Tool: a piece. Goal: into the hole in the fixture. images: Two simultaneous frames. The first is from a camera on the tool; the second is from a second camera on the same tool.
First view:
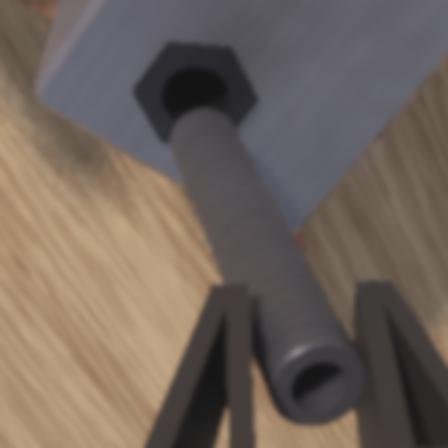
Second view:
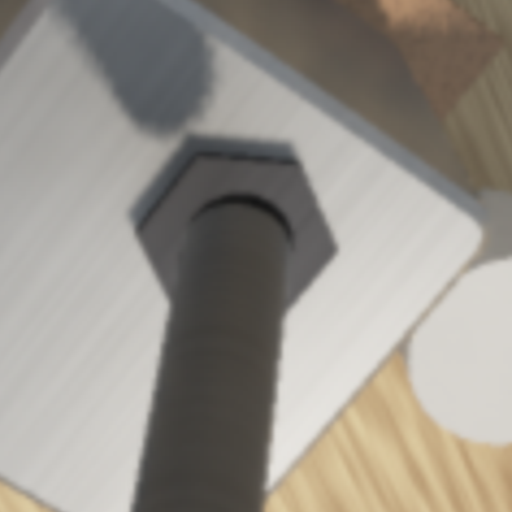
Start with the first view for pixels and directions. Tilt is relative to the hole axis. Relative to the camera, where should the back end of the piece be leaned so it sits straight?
Away from the camera
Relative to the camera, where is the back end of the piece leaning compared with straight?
Toward the camera
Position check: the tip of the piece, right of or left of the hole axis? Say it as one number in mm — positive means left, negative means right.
-1.4
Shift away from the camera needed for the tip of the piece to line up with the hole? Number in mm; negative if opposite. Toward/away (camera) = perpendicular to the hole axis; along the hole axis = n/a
-3.1
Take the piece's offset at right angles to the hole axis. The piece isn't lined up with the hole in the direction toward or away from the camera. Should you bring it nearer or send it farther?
Nearer
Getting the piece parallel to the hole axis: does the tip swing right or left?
Right
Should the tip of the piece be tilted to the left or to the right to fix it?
The tip should be tilted to the right.
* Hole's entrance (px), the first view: x=195, y=97
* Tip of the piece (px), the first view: x=203, y=140
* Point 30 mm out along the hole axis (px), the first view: x=193, y=195
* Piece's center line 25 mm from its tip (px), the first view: x=233, y=204
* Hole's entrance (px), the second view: x=238, y=243
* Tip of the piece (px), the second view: x=235, y=252
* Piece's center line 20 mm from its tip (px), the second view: x=217, y=376
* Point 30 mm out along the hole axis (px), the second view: x=274, y=389
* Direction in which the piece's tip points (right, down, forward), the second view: [0.15, -0.62, 0.77]
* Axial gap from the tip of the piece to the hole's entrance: 8.8 mm
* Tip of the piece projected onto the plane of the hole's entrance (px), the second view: x=226, y=214
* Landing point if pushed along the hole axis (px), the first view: x=203, y=114
